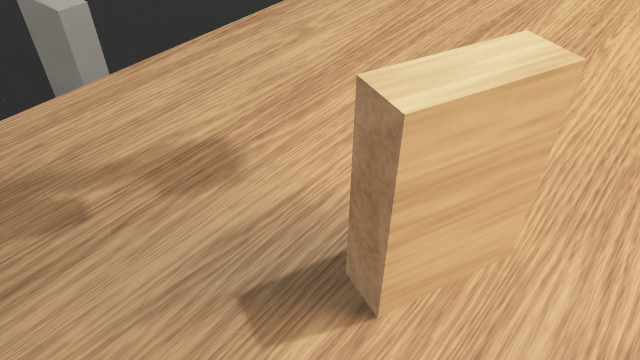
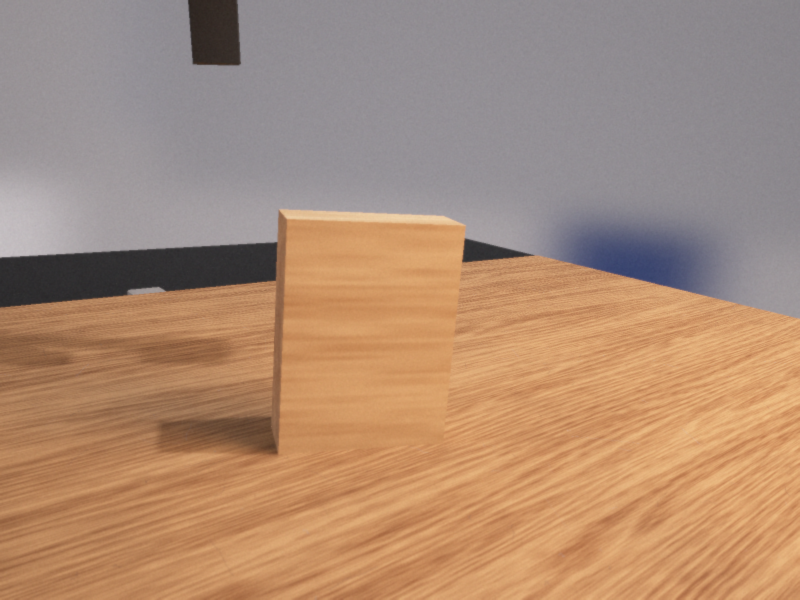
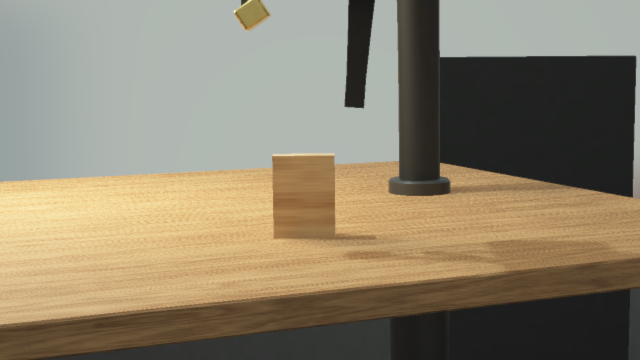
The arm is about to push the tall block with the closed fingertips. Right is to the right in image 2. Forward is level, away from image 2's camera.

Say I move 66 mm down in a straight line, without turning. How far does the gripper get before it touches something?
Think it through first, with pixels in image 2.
Path of the gripper's tip: (216, 64) to (215, 216)
Height above the table: 143 mm to 77 mm
Nothing is in the way.
Answer: All the way
